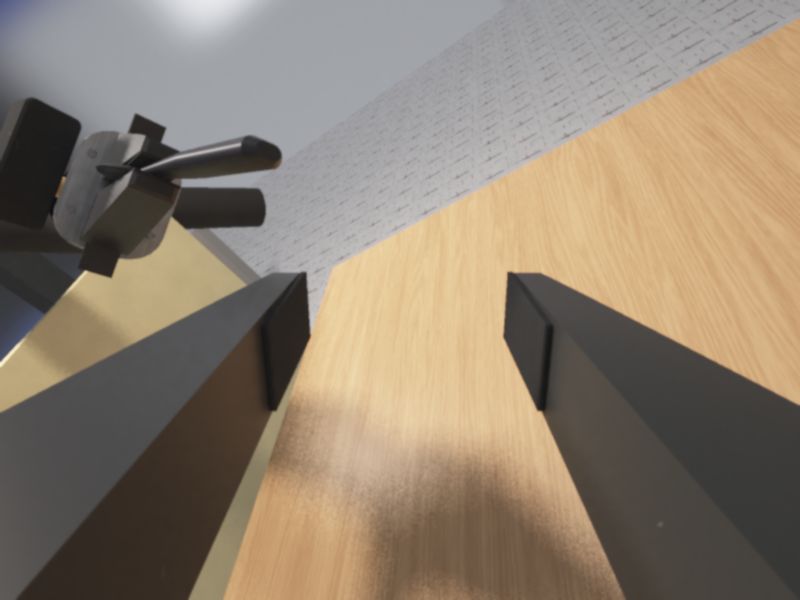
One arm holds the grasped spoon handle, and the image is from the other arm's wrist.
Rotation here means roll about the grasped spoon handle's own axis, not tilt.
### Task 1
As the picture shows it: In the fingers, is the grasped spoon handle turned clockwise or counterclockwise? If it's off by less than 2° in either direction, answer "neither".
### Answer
Counterclockwise
